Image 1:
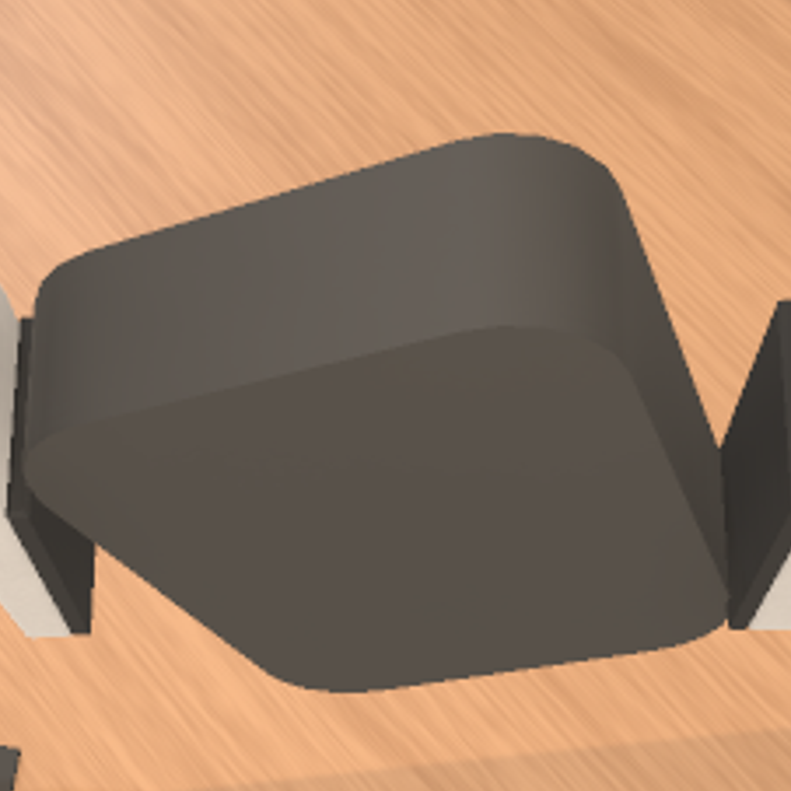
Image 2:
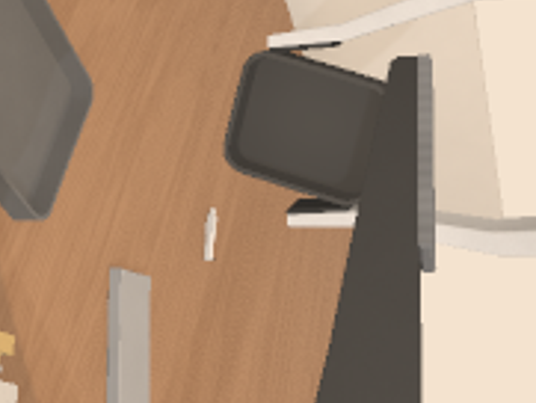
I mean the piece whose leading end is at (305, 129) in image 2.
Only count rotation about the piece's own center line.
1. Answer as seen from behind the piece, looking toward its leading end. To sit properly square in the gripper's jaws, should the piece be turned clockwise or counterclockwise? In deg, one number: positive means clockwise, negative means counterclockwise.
21
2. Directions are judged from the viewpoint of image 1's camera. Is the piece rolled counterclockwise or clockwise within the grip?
counterclockwise
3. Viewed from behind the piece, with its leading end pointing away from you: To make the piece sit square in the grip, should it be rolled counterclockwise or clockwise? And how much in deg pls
clockwise, 21 degrees
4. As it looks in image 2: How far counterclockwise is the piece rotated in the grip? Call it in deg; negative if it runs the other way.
-21
